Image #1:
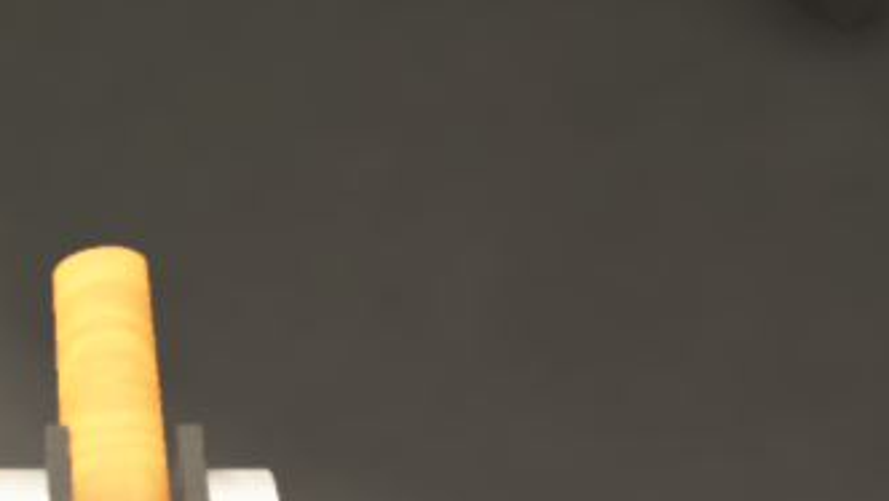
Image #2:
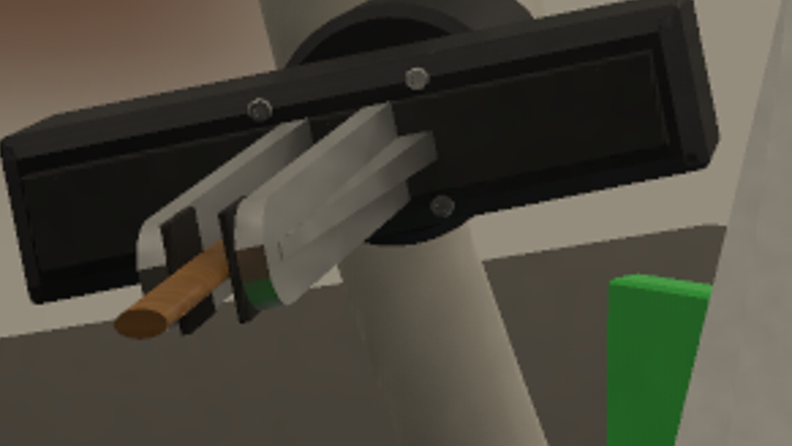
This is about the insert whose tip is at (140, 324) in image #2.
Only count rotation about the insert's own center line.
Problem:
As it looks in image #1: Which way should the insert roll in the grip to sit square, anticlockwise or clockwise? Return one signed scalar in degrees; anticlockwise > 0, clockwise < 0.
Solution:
-11.2
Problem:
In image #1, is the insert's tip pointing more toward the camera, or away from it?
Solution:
Away
